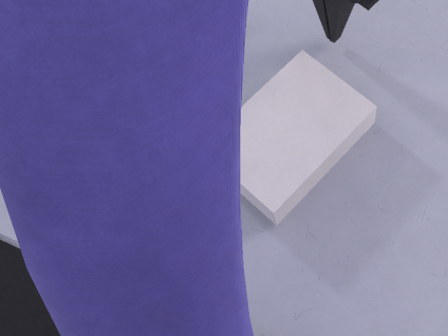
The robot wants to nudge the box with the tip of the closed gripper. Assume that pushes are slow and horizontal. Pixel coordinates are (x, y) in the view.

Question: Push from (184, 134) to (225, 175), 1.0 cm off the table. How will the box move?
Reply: It slides, and turns counterclockwise by about 20° (seen from above).
